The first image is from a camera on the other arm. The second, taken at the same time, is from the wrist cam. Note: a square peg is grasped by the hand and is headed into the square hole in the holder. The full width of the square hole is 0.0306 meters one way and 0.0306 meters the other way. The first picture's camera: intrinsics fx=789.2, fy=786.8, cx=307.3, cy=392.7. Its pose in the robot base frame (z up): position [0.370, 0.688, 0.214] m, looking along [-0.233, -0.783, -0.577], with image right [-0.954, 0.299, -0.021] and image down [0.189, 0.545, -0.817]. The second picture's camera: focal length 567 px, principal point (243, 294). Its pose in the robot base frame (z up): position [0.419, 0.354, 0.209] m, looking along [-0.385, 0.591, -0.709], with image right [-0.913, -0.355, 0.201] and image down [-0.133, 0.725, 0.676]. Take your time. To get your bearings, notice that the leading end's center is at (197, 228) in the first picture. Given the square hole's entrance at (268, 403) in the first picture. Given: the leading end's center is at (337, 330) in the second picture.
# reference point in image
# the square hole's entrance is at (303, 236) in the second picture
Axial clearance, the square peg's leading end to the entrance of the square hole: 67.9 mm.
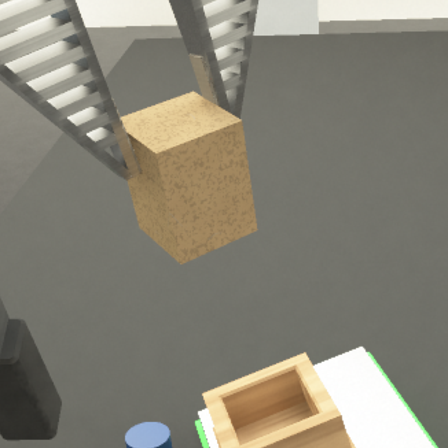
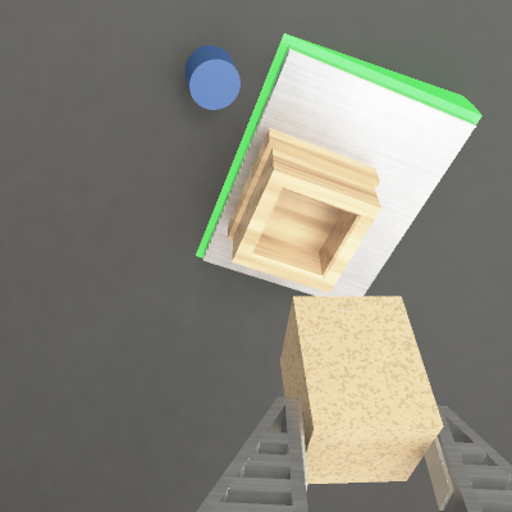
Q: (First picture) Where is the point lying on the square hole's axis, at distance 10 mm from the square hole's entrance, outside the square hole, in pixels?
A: (260, 383)
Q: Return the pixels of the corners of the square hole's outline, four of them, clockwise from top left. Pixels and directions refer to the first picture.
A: (220, 396), (294, 366), (319, 411), (239, 444)
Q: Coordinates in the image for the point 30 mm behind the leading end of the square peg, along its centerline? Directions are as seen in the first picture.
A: (180, 143)
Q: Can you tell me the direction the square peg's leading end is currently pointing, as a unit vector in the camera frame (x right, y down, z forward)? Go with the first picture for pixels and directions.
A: [0.08, 0.71, 0.70]
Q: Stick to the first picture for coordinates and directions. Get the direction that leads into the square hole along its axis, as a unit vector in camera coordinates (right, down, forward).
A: [0.24, 0.75, 0.61]
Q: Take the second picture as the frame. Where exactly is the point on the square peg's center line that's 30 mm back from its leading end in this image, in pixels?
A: (358, 428)
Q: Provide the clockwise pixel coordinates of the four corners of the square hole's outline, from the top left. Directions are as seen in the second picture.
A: (283, 190), (358, 216), (322, 277), (252, 254)
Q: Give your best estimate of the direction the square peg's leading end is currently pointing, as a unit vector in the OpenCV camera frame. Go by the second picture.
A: [-0.06, -0.75, 0.66]
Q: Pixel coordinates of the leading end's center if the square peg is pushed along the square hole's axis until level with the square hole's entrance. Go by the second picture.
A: (316, 206)
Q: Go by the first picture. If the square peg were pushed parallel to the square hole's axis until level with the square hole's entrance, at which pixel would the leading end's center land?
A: (256, 384)
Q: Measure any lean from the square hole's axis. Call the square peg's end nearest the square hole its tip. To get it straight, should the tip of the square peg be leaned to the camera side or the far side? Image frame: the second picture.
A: Lean it 11° to the far side.
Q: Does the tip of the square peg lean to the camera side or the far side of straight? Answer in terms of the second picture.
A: It leans to the camera side, by 11°.
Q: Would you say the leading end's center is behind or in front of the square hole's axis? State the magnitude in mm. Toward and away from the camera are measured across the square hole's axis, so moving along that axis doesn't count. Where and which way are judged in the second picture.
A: in front, 12.3 mm
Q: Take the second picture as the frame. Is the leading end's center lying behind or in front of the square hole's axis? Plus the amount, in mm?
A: in front, 12.3 mm
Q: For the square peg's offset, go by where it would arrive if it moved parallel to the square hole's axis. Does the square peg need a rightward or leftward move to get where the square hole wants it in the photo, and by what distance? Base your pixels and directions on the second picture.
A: Leftward, 6.3 mm
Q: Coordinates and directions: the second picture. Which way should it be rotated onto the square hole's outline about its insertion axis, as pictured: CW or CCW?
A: CW
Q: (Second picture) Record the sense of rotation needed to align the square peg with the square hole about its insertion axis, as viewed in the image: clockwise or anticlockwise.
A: clockwise
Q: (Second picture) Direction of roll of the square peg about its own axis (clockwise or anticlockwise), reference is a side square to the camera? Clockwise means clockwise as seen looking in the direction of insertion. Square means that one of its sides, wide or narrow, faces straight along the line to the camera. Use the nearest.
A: clockwise
